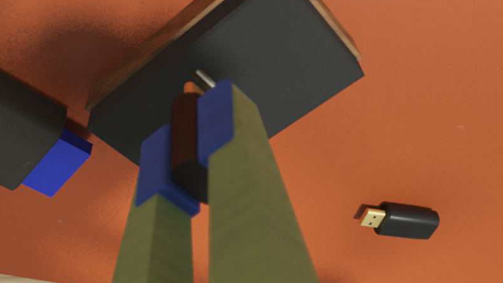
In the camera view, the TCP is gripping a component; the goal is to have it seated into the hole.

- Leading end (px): (199, 94)
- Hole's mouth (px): (206, 81)
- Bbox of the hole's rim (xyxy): [192, 69, 219, 93]
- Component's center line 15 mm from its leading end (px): (200, 138)
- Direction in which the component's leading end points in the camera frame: [-0.07, -0.64, 0.77]
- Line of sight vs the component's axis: 35.3 degrees
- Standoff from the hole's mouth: 15 mm
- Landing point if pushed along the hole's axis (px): (197, 57)
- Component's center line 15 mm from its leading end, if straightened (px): (200, 138)
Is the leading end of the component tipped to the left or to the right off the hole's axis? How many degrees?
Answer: 0.0 degrees
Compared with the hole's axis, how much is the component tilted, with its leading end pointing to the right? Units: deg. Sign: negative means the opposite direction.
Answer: 0.0
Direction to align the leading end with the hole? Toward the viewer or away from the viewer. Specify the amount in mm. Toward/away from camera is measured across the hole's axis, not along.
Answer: 7 mm away
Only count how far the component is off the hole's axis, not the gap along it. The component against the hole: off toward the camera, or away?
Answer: toward the camera
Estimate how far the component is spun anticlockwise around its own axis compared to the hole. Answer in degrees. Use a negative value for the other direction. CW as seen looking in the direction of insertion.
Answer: 1.1
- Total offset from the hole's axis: 7 mm
